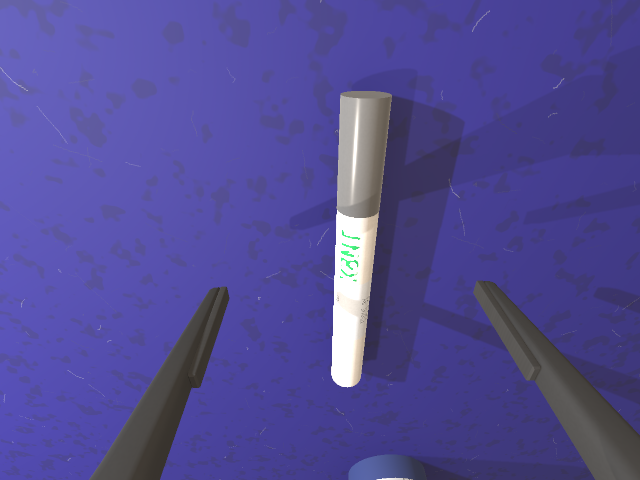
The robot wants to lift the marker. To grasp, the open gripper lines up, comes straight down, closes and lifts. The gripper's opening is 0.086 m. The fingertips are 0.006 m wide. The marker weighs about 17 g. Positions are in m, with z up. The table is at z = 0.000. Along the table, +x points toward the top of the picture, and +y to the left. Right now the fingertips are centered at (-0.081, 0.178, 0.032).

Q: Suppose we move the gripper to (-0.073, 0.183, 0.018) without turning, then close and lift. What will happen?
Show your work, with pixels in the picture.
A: Open fingertips: (220, 250) and (451, 245)
Their height above the table: 0.018 m
Way in: clear.
Between the pads: nothing. They close 0.002 m short of it.
Answer: The fingers miss it, and close on air.
